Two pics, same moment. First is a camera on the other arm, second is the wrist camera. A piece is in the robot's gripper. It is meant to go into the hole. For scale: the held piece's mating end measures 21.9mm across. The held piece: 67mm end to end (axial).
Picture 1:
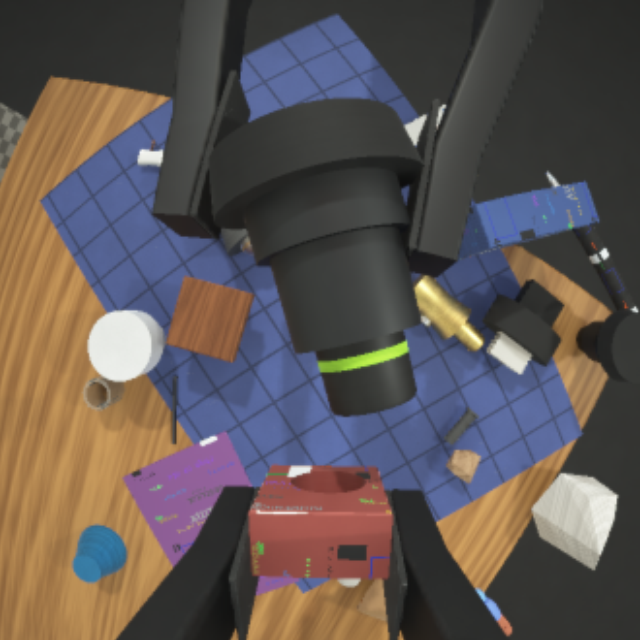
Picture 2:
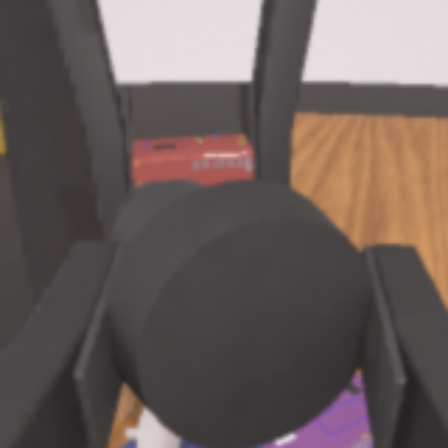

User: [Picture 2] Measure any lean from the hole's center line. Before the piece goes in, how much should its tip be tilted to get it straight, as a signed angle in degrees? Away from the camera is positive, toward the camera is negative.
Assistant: -3°

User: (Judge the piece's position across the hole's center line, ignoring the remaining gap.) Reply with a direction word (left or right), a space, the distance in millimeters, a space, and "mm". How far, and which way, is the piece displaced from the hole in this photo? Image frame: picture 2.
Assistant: left 9.9 mm

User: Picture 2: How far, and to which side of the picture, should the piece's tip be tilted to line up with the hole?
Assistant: 16° to the right

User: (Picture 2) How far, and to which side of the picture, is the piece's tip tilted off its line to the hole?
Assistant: 16° to the left

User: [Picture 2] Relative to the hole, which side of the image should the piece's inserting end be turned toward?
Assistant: Right

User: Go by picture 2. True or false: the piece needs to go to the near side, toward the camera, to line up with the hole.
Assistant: False

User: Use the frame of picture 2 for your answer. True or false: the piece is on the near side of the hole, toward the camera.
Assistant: True

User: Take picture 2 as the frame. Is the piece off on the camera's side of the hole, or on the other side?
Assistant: the camera's side
